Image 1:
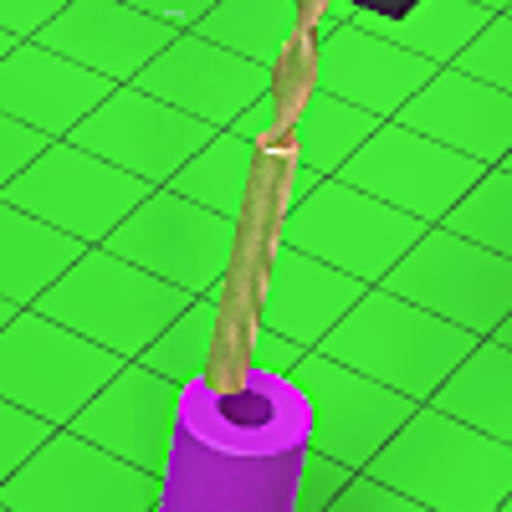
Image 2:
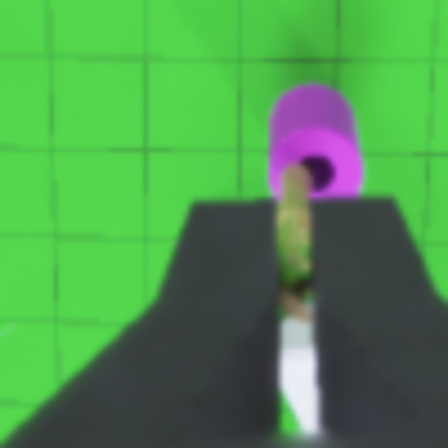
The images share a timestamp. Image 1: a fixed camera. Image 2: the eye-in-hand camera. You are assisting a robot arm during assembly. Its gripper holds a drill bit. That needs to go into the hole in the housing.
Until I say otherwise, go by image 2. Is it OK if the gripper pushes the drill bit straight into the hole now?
Not yet. Tilt the drill bit's back end 5.6° farther from the camera, pivoting on its leading end. Move the drill bit 2.8 mm right. Then slide it straight in.
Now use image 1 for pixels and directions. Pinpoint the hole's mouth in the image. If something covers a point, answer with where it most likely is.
(246, 408)
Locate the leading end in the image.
(223, 385)
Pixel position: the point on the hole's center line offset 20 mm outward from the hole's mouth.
(278, 247)
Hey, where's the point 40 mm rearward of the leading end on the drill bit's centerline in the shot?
(305, 23)
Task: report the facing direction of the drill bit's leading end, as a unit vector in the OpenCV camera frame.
[-0.06, 0.75, 0.66]
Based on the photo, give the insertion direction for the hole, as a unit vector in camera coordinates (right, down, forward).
[-0.01, 0.69, 0.72]
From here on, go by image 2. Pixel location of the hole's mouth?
(315, 173)
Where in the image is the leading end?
(295, 178)
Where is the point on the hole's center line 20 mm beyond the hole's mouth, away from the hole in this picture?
(319, 221)
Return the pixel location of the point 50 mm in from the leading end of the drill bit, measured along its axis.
(294, 275)
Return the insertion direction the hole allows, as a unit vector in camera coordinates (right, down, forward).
[0.05, -0.32, 0.95]
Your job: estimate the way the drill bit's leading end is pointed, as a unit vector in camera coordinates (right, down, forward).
[0.06, -0.23, 0.97]
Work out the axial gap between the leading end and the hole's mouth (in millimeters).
1.6 mm
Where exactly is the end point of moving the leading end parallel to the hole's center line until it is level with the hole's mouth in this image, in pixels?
(295, 174)
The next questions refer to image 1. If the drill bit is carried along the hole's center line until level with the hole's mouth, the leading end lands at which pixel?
(221, 397)
